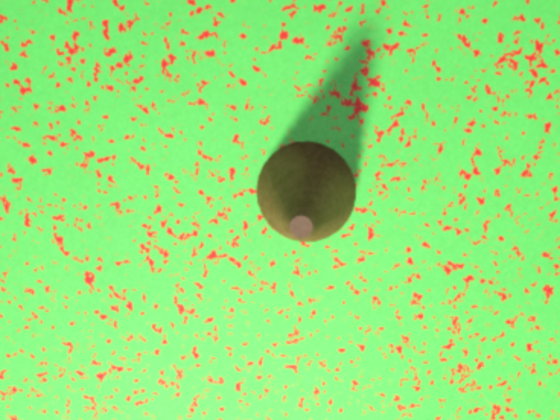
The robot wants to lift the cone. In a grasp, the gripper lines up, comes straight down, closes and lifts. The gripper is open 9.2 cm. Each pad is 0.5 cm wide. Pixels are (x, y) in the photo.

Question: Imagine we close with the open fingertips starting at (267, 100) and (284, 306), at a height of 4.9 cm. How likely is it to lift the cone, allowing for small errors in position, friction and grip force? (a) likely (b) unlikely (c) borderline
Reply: b
